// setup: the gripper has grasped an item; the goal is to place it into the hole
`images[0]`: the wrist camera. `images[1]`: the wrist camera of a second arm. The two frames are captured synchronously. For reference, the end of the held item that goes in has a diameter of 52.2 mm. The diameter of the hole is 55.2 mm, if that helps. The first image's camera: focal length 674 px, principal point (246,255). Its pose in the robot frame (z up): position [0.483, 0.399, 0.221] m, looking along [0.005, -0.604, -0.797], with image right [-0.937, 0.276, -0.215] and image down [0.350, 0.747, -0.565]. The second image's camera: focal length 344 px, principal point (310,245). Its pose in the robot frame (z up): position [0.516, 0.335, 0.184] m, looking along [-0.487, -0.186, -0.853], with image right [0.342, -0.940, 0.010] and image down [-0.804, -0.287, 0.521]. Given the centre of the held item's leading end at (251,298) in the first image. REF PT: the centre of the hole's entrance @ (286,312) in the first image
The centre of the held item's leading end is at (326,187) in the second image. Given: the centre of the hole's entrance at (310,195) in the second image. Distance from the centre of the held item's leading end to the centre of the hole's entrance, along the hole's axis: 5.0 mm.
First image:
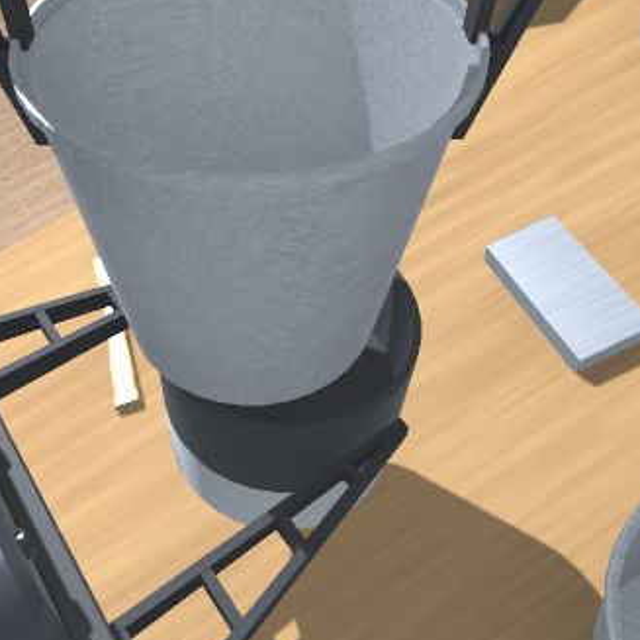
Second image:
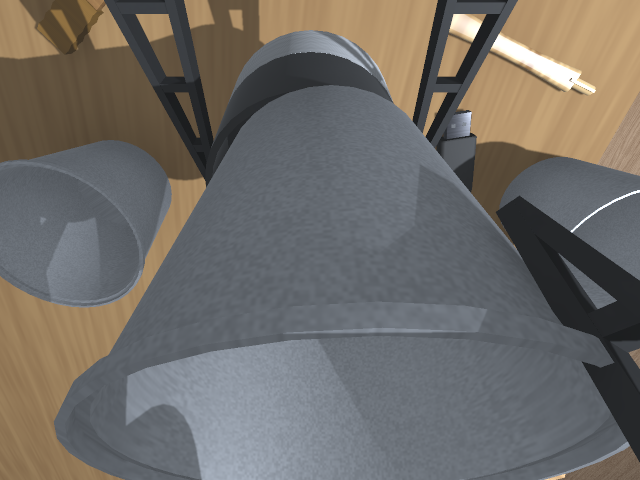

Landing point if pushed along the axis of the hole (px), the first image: (251,313)
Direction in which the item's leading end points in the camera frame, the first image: [0.01, 0.69, 0.73]
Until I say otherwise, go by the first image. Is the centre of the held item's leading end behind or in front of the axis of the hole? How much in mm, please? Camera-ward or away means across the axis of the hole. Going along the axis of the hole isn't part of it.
0.6 mm in front
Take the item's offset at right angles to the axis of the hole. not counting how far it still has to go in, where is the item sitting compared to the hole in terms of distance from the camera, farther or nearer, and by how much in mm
nearer, 0.6 mm
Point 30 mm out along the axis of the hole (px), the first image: (292,211)
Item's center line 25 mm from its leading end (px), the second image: (331,258)
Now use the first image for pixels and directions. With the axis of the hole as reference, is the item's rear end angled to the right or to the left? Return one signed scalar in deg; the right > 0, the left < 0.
-1
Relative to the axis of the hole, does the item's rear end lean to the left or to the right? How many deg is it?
1 degree left
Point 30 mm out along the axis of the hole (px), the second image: (310,278)
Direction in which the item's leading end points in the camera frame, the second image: [-0.01, -0.71, 0.70]
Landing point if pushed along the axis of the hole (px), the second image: (326,176)
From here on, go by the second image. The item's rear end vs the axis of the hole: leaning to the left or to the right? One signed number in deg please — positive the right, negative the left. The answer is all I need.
0
